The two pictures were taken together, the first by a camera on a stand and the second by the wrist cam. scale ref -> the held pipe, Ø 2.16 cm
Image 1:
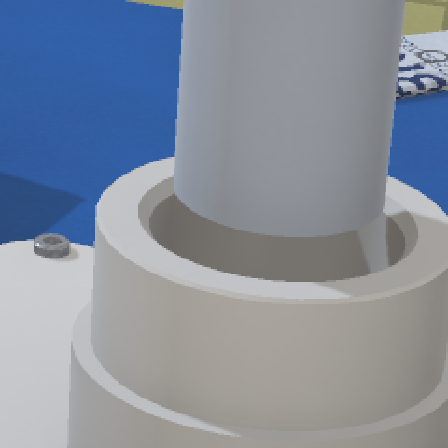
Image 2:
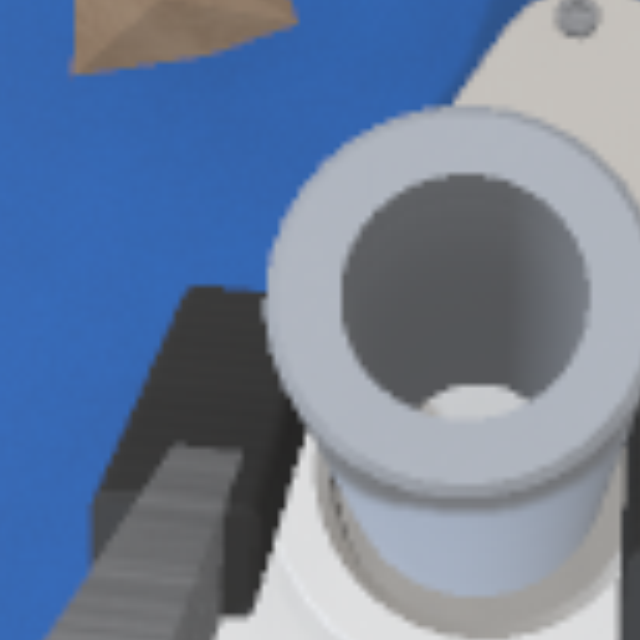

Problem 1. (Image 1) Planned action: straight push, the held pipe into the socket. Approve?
Yes. It's lined up and straight, so guide it straight in.
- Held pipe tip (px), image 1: [279, 192]
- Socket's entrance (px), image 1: [278, 220]
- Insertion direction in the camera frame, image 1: [-0.12, 0.83, 0.55]
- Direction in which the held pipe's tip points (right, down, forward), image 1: [-0.12, 0.83, 0.55]
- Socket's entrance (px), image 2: [485, 465]
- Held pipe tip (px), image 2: [477, 464]
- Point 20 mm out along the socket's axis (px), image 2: [484, 433]
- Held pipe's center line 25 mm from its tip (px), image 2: [474, 421]
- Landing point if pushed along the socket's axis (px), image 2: [477, 468]
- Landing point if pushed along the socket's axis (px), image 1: [277, 217]
